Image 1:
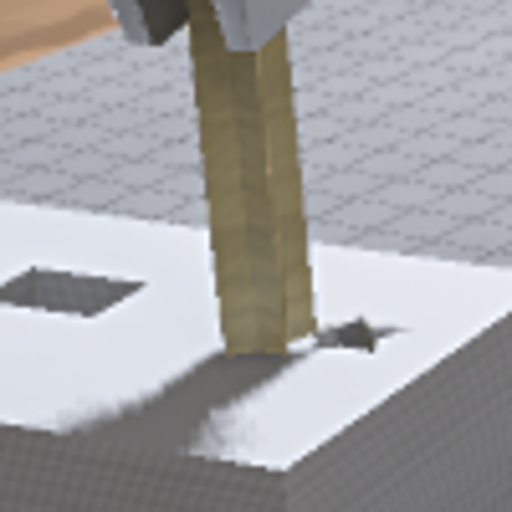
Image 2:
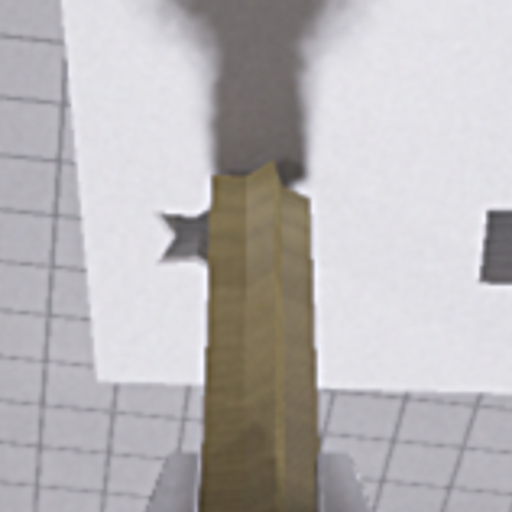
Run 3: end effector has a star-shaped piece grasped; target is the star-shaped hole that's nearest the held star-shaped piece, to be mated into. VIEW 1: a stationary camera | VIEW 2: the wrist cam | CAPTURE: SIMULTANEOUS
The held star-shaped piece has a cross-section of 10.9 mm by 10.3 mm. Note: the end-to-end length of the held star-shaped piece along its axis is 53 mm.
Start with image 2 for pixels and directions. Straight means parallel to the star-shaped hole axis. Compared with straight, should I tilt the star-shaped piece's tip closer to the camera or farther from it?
Closer to the camera.
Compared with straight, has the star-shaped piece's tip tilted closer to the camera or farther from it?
Farther from the camera.
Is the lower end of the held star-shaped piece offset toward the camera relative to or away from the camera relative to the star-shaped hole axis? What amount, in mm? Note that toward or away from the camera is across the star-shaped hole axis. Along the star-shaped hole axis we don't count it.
toward, 8.9 mm
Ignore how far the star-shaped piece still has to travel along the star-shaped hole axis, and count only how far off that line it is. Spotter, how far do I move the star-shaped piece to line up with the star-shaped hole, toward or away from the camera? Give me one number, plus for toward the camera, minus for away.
-8.9 mm
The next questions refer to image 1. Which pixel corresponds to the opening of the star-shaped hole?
[348, 333]
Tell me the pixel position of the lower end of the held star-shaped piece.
[265, 340]
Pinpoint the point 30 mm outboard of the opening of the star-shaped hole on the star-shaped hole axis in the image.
[334, 69]
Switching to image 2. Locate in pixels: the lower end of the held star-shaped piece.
[256, 197]
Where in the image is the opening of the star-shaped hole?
[206, 239]
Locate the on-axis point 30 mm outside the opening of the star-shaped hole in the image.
[186, 499]
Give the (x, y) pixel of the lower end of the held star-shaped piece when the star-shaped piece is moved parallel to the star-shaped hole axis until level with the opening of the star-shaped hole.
[256, 186]
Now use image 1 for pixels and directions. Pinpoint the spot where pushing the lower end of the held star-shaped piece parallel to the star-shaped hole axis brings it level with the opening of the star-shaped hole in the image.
[266, 353]
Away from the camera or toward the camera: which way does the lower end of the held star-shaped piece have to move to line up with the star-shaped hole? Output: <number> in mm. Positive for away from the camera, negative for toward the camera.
4.6
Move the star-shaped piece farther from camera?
Yes
